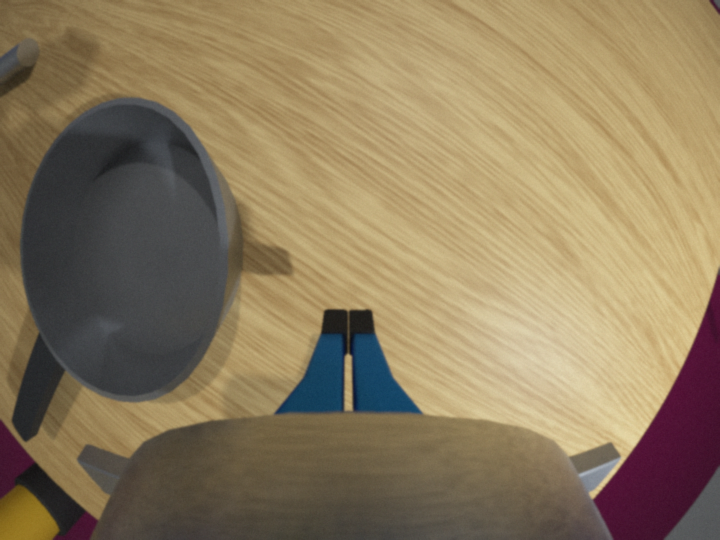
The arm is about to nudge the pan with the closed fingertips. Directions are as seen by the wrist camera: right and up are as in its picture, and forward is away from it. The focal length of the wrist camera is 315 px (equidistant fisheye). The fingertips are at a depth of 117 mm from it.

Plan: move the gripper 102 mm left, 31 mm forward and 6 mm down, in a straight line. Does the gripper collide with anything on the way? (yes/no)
yes

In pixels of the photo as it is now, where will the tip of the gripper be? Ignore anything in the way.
[164, 316]

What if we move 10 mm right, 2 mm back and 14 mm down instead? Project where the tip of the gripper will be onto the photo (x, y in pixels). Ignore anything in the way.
[375, 357]

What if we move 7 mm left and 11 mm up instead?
[327, 291]

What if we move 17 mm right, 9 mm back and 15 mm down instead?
[394, 365]

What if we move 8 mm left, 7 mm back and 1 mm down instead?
[325, 325]
